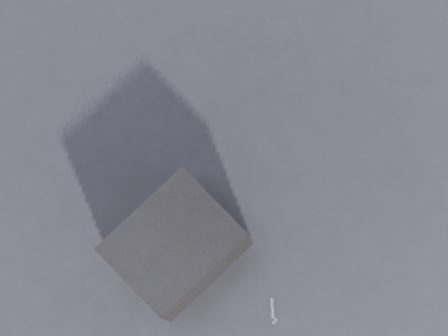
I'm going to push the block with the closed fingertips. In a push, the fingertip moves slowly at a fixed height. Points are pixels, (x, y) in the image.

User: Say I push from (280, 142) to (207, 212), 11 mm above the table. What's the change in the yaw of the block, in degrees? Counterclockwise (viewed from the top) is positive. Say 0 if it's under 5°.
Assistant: 0
